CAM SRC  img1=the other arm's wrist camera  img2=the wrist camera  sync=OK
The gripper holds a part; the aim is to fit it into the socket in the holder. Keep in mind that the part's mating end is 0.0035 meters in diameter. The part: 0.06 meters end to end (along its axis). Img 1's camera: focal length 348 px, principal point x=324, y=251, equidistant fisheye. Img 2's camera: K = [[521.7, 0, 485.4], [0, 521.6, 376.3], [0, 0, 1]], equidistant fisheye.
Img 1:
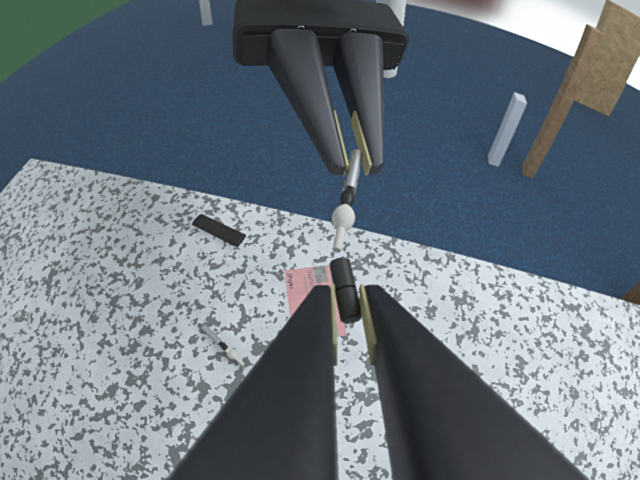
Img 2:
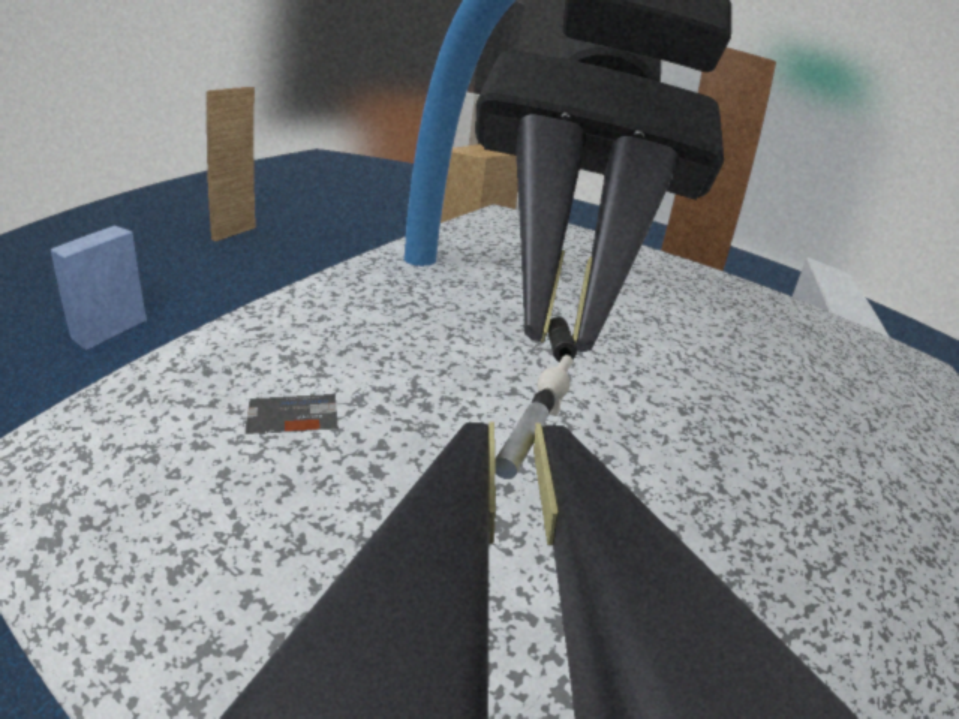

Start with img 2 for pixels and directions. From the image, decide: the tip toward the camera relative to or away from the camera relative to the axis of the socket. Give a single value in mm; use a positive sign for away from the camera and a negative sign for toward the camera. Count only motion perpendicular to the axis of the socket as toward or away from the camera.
0
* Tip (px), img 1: x=336, y=250
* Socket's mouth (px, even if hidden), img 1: x=339, y=262
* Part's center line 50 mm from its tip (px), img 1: x=354, y=166
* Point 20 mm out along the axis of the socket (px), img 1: x=330, y=220
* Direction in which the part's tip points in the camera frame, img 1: [-0.19, 0.81, -0.55]
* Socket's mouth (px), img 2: x=565, y=352
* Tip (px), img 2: x=567, y=360
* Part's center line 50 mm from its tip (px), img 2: x=518, y=445
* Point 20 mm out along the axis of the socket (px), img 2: x=573, y=381
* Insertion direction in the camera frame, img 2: [0.01, -0.46, 0.89]
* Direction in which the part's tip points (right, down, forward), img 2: [0.37, -0.44, 0.82]
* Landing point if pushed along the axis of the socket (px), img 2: x=565, y=353
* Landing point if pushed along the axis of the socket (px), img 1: x=339, y=262
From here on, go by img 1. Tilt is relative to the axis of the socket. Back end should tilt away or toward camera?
toward
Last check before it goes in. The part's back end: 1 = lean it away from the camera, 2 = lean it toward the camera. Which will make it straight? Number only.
2
